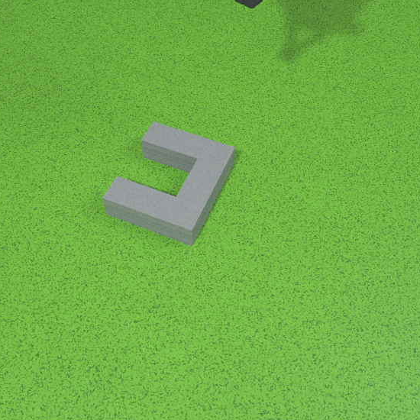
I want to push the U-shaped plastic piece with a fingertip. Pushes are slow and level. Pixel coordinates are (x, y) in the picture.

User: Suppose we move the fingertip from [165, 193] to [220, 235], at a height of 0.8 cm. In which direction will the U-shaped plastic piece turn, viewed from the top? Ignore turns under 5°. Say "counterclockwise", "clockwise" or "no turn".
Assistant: counterclockwise
